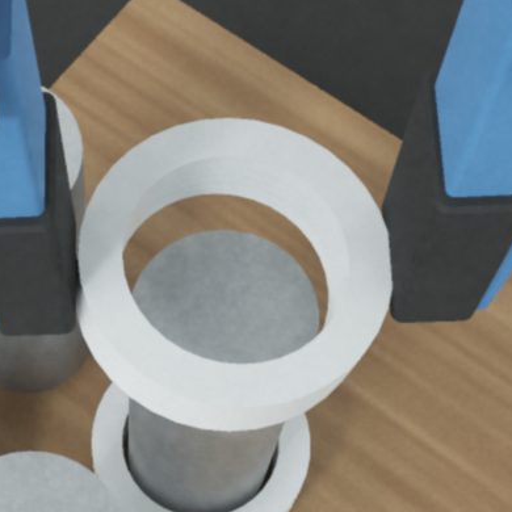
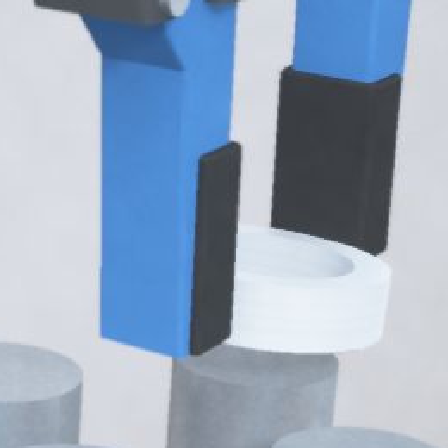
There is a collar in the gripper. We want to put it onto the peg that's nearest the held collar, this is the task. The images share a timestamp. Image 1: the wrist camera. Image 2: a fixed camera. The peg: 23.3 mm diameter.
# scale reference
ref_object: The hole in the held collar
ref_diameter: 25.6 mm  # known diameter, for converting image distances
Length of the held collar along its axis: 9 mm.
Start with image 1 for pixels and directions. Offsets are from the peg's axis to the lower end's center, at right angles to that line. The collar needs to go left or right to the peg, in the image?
Right
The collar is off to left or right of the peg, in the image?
Left
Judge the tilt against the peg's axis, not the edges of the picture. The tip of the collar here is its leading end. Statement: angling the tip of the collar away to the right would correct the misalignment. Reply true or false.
true
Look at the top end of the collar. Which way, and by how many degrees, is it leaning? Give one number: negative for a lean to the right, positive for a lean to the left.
-5.6°
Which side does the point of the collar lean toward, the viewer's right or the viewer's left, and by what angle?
The viewer's left, 5.6°
